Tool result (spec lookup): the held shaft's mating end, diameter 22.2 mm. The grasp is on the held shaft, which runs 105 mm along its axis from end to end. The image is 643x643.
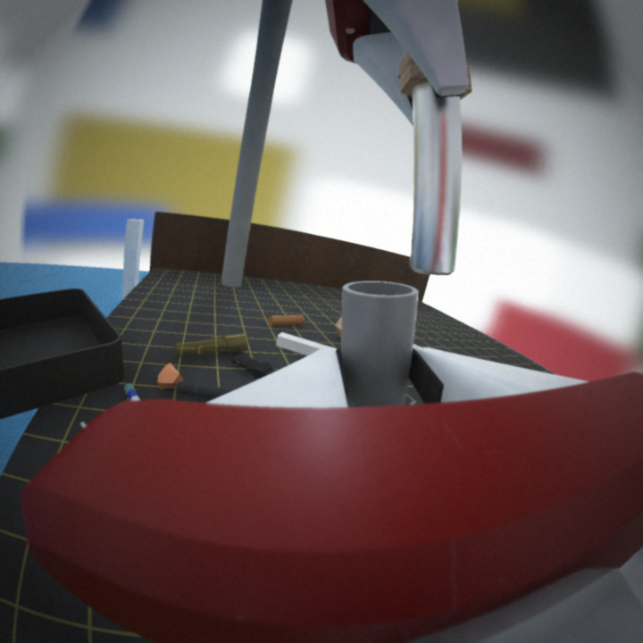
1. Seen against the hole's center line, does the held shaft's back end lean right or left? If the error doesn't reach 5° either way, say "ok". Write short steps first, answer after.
Leading end at (432, 271)
50 mm back along its center line: (437, 165)
If it were straight, that would be at (435, 165)
The difference has a component of 2.4 px right
At about 2.16 px/mm, that's 2.4 / 2.16 = 1.1 mm
Its back end leans asin(1.1 / 50) = 1° that way, so its leading end points left
Final answer: ok
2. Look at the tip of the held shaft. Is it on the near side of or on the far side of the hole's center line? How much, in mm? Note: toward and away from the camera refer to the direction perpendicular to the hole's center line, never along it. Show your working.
Leading end at (432, 271), hole at (380, 287)
Gap along the axis ≈ 3.2 mm
Pushed straight in, it lands at (431, 278)
Its miss has a component of 13.2 px to the far side
Scale that way ≈ 0.41 px/mm
Offset = 13.2 / 0.41 = 32.2 mm
Final answer: Far side, 32.2 mm
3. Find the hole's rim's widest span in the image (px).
65 px
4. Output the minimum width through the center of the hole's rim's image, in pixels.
13 px
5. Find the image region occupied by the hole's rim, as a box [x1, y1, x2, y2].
[347, 281, 412, 295]
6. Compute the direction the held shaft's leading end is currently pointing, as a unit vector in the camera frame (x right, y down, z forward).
[-0.01, 0.94, 0.35]
